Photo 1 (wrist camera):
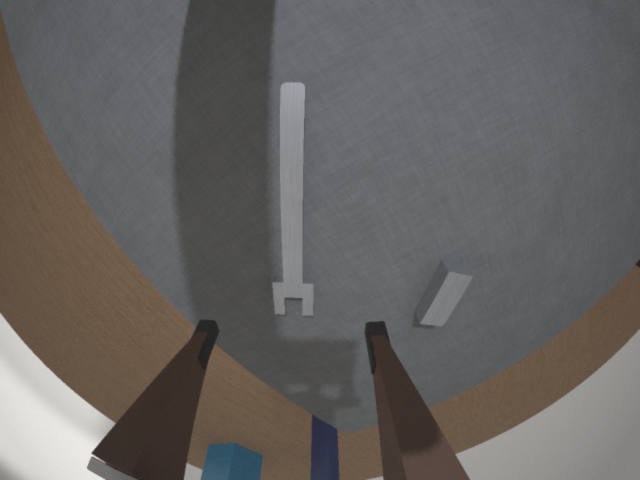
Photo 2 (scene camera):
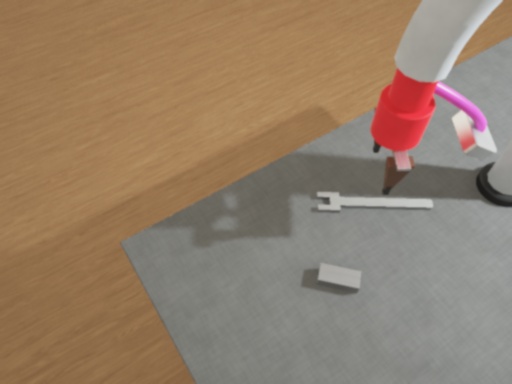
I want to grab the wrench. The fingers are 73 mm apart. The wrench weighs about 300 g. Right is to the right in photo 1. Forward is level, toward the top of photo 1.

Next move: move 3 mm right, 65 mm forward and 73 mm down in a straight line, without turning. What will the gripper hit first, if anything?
Nothing
